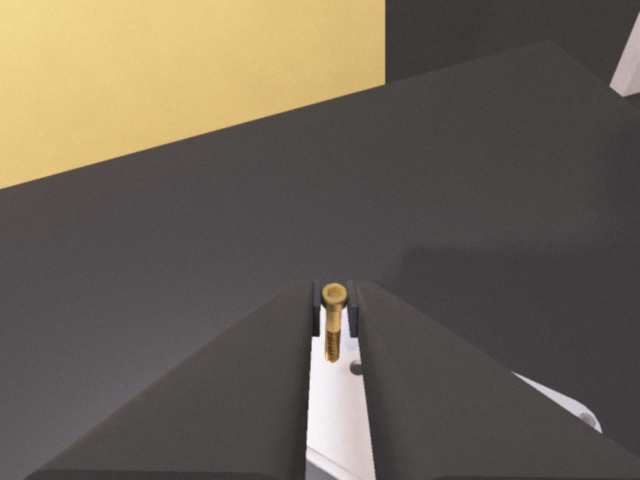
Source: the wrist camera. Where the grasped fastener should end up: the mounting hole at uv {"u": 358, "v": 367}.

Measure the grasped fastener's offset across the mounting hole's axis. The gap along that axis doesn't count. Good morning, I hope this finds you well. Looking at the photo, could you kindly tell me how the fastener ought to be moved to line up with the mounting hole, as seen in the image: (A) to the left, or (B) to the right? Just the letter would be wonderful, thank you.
B
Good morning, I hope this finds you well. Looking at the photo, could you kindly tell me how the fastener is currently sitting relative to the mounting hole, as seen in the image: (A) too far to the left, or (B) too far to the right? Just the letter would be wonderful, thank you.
A
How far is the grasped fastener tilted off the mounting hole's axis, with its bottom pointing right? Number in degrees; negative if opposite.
-6.9
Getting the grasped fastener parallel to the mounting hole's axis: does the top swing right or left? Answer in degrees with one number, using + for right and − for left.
-6.9
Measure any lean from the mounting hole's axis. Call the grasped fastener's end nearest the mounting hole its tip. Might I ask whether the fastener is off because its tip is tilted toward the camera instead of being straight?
Yes
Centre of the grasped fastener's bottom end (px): [331, 356]
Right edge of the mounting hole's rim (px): [366, 366]
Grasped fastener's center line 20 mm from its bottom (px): [333, 320]
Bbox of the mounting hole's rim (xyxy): [349, 359, 366, 375]
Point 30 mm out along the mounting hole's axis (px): [353, 324]
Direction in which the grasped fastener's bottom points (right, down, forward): [0.00, 0.71, 0.71]
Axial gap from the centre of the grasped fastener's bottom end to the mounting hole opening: 10 mm
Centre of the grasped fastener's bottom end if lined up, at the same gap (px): [356, 355]
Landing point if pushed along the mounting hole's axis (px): [334, 369]
